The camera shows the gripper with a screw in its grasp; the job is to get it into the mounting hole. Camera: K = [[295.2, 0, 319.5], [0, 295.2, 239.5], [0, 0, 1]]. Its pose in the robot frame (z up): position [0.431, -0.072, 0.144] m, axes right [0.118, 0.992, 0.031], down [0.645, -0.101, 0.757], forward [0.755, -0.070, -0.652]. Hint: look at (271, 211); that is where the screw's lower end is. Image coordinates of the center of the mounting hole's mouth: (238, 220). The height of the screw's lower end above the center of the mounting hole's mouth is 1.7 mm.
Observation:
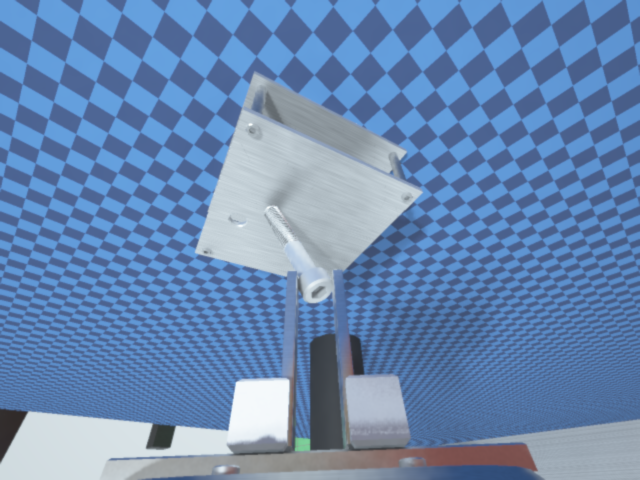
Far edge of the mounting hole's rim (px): (237, 225)
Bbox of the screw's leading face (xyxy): [264, 205, 279, 218]
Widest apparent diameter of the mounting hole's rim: 17 px
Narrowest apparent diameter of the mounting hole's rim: 11 px
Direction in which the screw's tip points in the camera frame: [-0.42, -0.59, 0.68]
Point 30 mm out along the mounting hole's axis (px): (227, 268)
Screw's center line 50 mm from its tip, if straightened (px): (261, 303)
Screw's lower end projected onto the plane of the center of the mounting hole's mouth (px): (271, 209)
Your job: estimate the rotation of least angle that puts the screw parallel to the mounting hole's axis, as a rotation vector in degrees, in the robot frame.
[24, 5, 0]
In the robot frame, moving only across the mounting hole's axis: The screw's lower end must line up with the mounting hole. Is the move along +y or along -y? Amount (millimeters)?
-y, 18.8 mm
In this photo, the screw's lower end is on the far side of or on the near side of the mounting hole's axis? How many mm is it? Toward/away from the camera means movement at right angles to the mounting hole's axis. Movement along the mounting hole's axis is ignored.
Near side, 11.5 mm
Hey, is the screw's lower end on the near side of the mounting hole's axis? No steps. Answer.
Yes
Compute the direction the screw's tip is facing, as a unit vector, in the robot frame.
[0.08, -0.41, -0.91]
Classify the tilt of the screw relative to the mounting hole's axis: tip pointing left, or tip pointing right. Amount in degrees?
Left, 20.2°
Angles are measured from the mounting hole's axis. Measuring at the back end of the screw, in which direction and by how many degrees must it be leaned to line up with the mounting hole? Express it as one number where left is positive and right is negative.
+20.2°
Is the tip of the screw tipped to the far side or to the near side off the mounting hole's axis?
Far side
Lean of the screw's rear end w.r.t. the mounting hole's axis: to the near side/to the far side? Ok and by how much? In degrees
Near side, 14.5°
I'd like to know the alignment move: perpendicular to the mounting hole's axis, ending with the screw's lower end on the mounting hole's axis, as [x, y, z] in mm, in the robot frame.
[4.6, -18.8, 0.0]
